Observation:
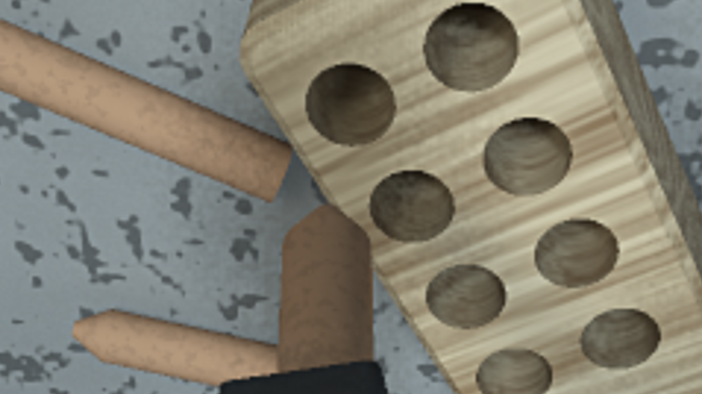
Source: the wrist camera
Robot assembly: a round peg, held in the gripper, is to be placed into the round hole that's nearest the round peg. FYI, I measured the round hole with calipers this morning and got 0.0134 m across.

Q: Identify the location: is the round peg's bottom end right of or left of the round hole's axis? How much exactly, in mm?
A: Left, 1.0 mm
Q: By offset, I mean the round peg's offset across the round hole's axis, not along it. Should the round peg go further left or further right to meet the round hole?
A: right
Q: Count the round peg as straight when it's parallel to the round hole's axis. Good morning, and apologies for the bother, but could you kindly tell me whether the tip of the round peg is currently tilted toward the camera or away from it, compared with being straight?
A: Toward
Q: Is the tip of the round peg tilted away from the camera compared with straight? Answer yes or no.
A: no
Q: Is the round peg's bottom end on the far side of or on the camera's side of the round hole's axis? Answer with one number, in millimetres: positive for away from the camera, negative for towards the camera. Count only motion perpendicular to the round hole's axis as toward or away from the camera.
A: -1.1
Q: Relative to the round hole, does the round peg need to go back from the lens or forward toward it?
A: Back from the lens, 1.1 mm.
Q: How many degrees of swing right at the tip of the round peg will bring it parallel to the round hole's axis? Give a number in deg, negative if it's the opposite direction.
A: +5
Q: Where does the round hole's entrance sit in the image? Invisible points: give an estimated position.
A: (350, 105)
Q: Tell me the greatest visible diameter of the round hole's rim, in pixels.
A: 91 px
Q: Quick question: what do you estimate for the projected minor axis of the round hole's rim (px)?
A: 82 px
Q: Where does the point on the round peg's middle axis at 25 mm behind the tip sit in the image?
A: (326, 354)
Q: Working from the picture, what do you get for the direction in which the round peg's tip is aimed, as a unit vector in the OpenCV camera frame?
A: [-0.01, -0.80, 0.60]
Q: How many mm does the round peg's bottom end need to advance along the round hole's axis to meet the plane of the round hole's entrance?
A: 29.6 mm
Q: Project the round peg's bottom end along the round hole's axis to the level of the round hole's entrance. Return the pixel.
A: (344, 98)
